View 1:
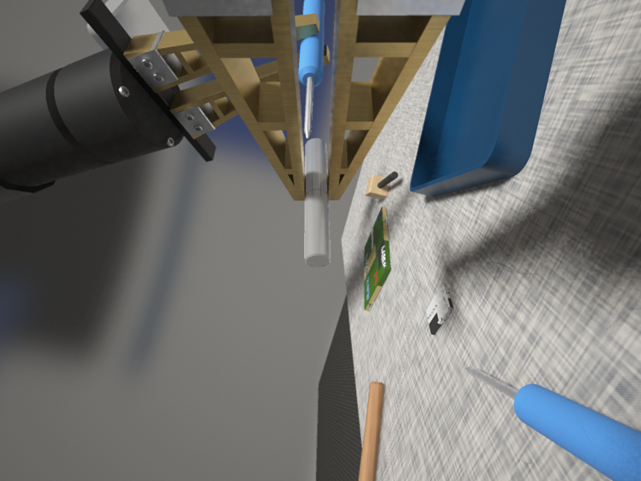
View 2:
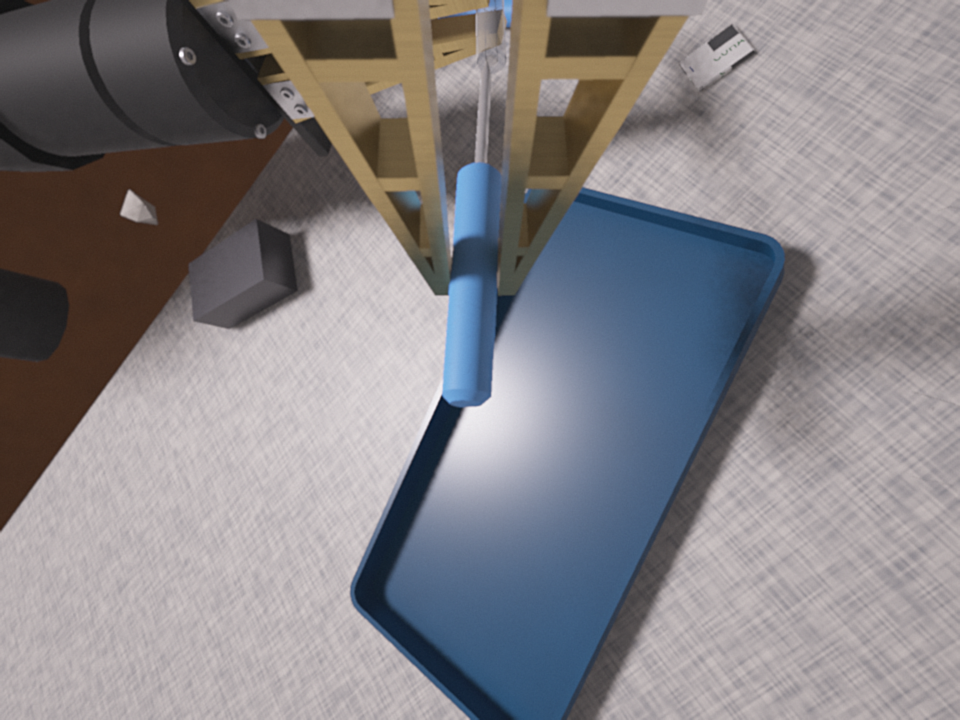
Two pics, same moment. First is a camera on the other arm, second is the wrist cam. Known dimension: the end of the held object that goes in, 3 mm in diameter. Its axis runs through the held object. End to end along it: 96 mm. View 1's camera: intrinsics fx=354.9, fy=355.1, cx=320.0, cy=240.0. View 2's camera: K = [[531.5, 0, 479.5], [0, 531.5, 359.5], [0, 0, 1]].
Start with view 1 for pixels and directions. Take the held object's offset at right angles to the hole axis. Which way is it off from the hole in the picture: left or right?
Left
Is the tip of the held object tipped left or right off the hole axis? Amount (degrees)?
2 degrees left
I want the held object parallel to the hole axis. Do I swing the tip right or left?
Right
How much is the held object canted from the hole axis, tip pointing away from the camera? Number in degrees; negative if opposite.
+5
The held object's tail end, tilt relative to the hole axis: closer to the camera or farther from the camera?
Closer
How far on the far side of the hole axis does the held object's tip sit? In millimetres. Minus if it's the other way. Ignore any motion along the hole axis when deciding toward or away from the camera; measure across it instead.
-0.3
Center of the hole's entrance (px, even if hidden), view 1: [315, 146]
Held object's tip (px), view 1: [307, 138]
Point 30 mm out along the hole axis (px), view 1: [315, 99]
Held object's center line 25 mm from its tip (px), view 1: [309, 95]
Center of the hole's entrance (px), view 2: [491, 60]
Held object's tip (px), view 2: [486, 61]
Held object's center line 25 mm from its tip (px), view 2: [482, 136]
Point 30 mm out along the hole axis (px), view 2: [494, 143]
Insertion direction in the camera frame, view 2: [-0.02, -0.93, 0.36]
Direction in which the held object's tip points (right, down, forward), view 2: [0.05, -0.95, 0.30]
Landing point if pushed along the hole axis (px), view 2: [486, 51]
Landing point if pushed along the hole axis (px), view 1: [307, 145]
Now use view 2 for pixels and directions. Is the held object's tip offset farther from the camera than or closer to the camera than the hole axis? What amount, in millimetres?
3.2 mm closer
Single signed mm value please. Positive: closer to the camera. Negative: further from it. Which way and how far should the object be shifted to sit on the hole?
-3.2
